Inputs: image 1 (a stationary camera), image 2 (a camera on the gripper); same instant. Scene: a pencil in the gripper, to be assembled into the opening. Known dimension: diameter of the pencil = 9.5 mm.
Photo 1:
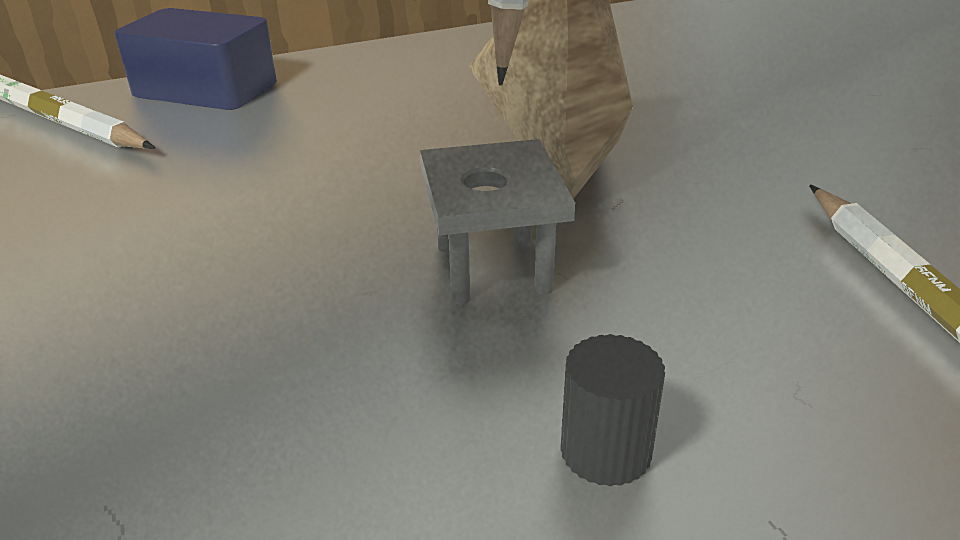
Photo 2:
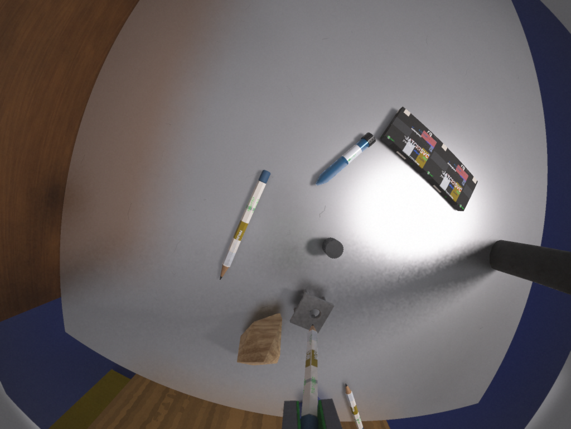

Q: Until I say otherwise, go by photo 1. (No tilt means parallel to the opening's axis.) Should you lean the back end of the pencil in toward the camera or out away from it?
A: toward
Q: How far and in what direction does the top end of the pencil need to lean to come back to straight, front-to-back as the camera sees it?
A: 4° toward the camera
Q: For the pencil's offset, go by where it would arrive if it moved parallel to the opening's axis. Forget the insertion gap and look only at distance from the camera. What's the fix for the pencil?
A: Move it toward the camera.
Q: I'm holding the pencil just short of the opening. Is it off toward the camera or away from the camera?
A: It's off away from the camera.
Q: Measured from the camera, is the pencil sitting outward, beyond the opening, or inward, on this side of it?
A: Outward
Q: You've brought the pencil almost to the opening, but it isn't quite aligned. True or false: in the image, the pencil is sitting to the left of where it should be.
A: False
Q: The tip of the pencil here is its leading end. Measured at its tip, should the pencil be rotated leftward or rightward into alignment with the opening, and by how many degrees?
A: Rightward, 5°
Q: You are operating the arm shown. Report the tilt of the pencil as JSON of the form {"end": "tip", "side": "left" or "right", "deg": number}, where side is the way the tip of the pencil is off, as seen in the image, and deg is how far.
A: {"end": "tip", "side": "left", "deg": 5}
